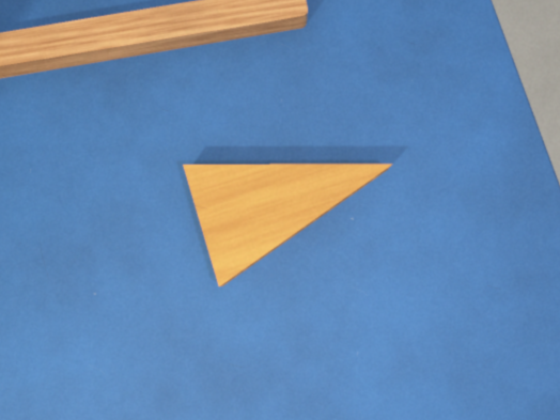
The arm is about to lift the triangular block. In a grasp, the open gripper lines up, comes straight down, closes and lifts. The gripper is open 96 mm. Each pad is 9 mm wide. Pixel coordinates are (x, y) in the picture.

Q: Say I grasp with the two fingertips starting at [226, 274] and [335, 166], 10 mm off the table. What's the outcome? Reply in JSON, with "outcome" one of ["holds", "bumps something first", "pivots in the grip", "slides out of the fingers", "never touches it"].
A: {"outcome": "bumps something first"}
